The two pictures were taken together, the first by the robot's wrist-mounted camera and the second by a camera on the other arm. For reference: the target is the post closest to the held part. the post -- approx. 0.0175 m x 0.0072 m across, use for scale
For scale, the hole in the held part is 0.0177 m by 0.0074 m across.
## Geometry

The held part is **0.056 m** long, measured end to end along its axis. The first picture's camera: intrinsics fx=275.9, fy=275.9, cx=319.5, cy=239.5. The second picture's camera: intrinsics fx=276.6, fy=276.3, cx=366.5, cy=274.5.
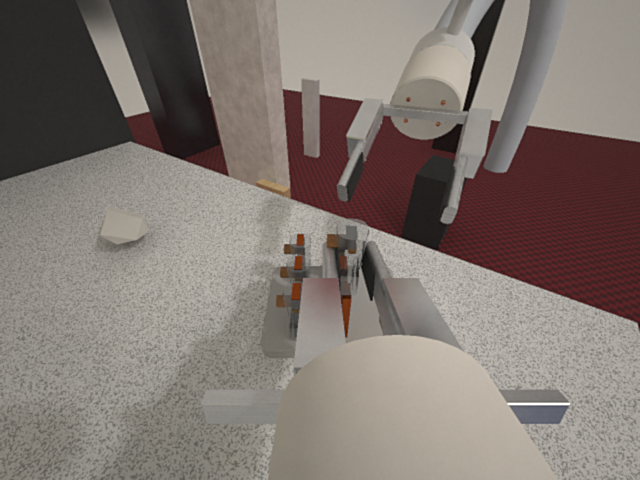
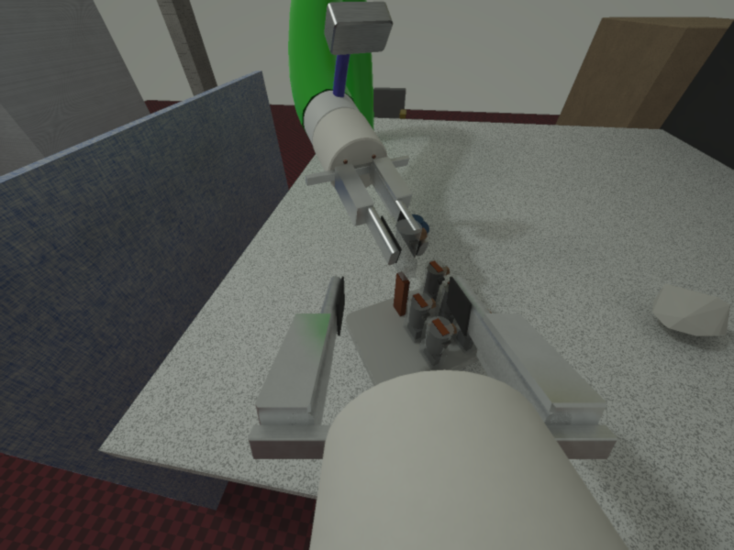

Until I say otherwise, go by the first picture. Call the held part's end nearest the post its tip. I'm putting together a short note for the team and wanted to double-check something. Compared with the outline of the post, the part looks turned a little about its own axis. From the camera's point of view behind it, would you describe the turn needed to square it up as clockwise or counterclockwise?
Counterclockwise
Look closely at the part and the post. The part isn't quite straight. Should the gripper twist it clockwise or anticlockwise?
anticlockwise
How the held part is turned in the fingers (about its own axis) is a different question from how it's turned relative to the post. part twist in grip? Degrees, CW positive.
+3.9°
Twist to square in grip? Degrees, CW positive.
-3.9°
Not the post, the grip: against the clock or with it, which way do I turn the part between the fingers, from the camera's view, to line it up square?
against
